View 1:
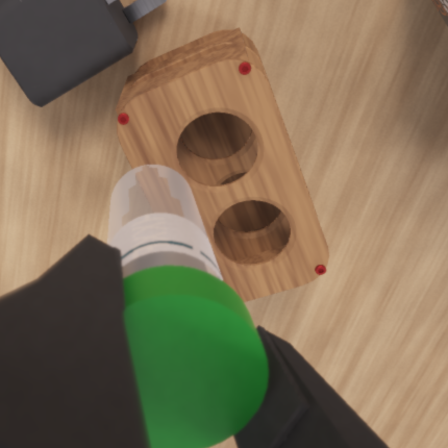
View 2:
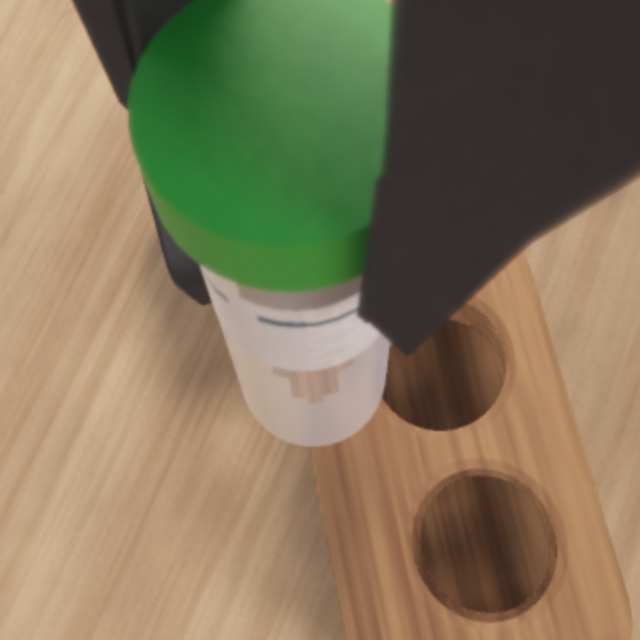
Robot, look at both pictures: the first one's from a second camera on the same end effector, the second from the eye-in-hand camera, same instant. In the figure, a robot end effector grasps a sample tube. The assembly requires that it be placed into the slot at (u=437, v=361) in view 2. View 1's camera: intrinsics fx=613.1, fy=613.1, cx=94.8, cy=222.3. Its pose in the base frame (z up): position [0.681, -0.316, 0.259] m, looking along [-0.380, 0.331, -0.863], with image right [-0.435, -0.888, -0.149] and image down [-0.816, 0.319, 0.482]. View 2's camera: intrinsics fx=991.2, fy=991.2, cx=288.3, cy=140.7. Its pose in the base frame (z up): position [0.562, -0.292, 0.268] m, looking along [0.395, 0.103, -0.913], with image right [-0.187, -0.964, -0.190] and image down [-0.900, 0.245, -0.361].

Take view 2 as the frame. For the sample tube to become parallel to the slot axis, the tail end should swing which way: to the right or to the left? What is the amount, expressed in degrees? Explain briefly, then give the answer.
Tip at (313, 374)
50 mm back along its center line: (304, 282)
If it were straight, that would be at (258, 326)
The difference has a component of 44.8 px to the right
At about 6.41 px/mm, that's 44.8 / 6.41 = 7.0 mm
Its tail end leans asin(7.0 / 50) = 8° that way, so its tip points to the left
Final answer: 8° left
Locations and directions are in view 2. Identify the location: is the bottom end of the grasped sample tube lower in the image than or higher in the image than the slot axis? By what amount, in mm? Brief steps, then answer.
Tip at (313, 374), slot at (437, 361)
Gap along the axis ≈ 22.4 mm
Pushed straight in, it lands at (330, 389)
Its miss has a component of 25.1 px toward the bottom of the picture
Scale that way ≈ 4.67 px/mm
Offset = 25.1 / 4.67 = 5.4 mm
Final answer: 5.4 mm lower
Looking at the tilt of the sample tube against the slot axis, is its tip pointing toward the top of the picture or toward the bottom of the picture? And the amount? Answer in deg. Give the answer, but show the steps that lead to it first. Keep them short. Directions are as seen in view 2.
Tip at (313, 374)
50 mm back along its center line: (304, 282)
If it were straight, that would be at (258, 326)
The difference has a component of 42.9 px toward the top of the picture
At about 6.47 px/mm, that's 42.9 / 6.47 = 6.6 mm
Its tail end leans asin(6.6 / 50) = 8° that way, so its tip points toward the bottom of the picture
Final answer: 8° down
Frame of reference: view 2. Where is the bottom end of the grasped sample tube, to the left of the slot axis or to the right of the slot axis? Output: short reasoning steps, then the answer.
Tip at (313, 374), slot at (437, 361)
Gap along the axis ≈ 22.4 mm
Pushed straight in, it lands at (330, 389)
Its miss has a component of 108.6 px to the left
Scale that way ≈ 4.59 px/mm
Offset = 108.6 / 4.59 = 23.7 mm
Final answer: left
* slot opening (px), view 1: (216, 151)
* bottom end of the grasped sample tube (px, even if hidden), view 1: (151, 203)
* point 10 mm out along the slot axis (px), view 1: (217, 162)
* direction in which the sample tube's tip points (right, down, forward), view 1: [0.05, -0.34, 0.94]
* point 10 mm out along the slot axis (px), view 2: (435, 353)
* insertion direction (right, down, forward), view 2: [0.19, 0.36, 0.91]
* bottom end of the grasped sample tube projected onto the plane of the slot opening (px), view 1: (155, 176)
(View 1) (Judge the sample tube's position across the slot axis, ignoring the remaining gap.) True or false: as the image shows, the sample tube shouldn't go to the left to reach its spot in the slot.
True
